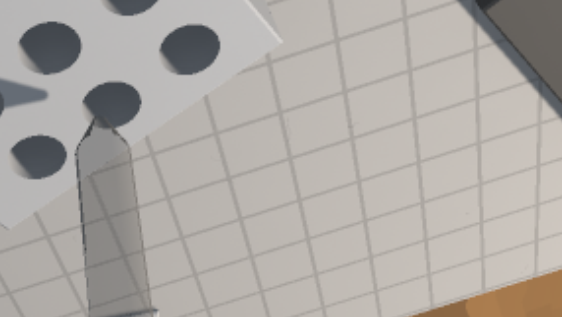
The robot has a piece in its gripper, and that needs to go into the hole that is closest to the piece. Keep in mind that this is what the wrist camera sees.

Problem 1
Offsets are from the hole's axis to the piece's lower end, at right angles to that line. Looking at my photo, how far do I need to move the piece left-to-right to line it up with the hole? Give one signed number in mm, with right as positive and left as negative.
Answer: +2.7 mm
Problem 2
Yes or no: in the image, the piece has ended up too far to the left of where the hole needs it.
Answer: Yes
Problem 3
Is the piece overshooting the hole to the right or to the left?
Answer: left
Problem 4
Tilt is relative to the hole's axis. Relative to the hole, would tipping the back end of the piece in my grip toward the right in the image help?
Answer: Yes
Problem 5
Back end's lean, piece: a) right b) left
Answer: b
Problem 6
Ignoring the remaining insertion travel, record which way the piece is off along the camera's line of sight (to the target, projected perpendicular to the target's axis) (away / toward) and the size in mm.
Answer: Toward, 3.1 mm
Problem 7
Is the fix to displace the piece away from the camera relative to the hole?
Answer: Yes
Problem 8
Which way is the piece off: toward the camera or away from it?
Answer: Toward the camera, 3.1 mm.
